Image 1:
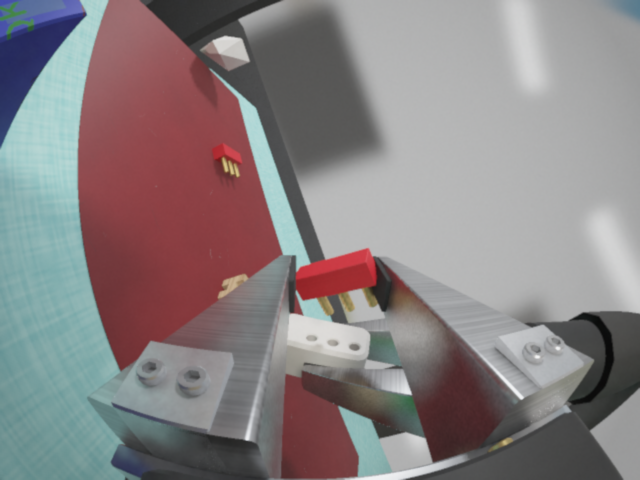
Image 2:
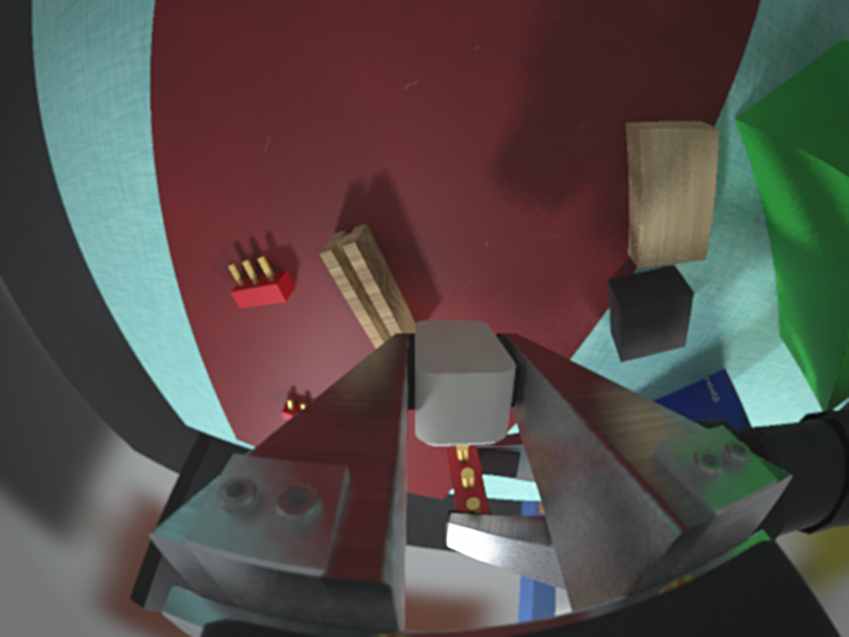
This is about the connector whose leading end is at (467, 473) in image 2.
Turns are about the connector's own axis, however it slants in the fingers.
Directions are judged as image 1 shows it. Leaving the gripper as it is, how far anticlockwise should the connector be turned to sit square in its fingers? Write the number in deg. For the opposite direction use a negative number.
19
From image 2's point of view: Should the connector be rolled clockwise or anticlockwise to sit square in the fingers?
clockwise
